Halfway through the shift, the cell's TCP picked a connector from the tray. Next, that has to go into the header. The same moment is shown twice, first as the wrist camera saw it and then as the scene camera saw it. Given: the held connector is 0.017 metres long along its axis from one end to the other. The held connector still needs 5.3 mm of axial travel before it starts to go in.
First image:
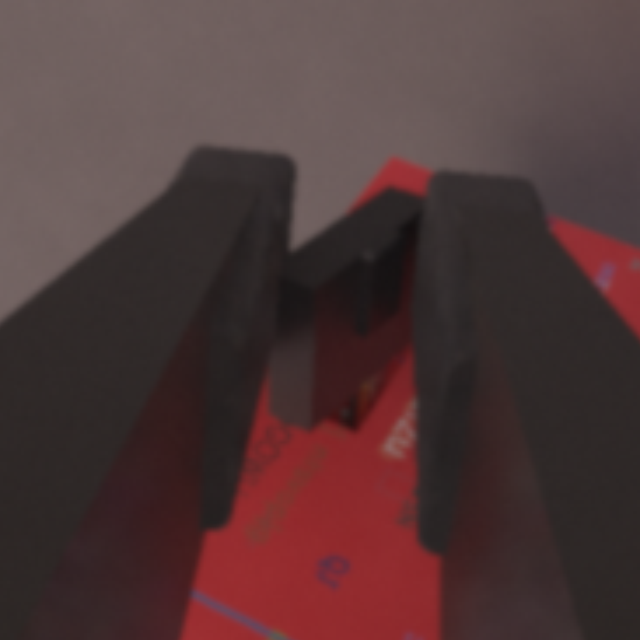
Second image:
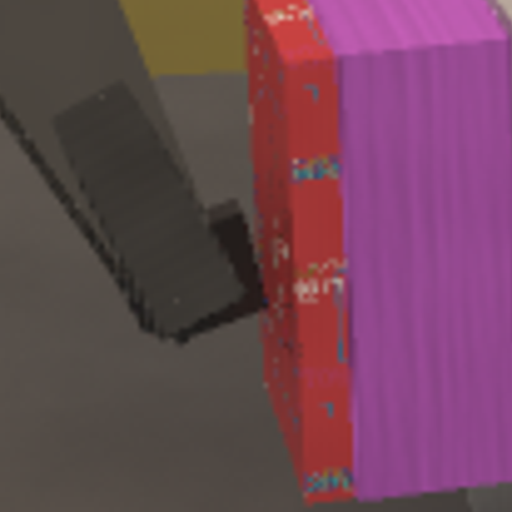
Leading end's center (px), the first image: (345, 377)
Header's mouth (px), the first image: (376, 358)
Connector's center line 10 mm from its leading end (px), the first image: (351, 294)
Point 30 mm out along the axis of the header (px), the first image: (409, 145)
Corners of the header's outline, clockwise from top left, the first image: (394, 291), (438, 309), (356, 434), (308, 412)
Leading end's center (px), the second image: (252, 253)
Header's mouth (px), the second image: (284, 294)
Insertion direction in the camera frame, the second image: [0.98, -0.10, 0.18]
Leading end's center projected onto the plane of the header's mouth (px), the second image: (282, 250)
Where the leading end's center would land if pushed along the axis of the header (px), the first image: (341, 409)
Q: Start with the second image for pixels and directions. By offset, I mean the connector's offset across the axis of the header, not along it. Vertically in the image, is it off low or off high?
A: High
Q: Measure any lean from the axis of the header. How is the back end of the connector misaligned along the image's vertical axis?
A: Tilted down
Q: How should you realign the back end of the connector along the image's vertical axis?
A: Tilt it up
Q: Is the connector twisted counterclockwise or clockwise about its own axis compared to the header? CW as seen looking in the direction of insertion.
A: Clockwise
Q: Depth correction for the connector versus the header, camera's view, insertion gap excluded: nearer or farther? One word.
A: farther
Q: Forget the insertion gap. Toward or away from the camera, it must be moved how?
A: Away from the camera
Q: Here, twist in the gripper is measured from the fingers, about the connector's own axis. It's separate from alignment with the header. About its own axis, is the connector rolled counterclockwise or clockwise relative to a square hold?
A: Clockwise
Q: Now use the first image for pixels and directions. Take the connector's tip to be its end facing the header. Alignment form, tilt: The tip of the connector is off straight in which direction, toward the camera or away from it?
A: The tip is off straight by 13° toward the camera.
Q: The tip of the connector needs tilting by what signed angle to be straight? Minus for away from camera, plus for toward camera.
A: -13°
